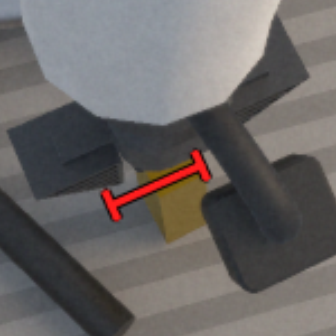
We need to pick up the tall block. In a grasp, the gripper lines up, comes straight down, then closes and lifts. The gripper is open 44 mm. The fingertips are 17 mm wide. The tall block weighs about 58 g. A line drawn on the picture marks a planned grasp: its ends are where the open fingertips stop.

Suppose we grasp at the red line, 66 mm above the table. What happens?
It's held firmly, and lifts cleanly.
